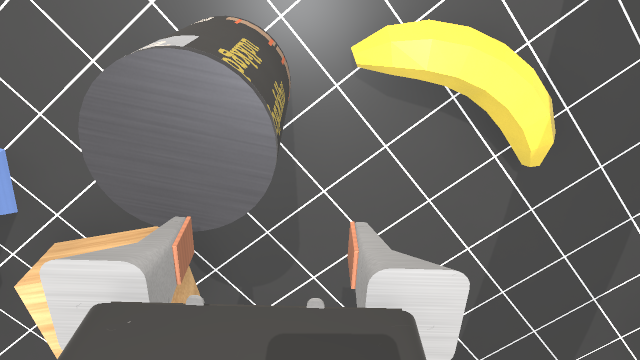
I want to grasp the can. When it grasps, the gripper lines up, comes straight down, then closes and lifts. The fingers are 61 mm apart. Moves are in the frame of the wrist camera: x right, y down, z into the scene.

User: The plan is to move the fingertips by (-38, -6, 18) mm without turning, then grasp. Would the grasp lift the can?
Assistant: No.
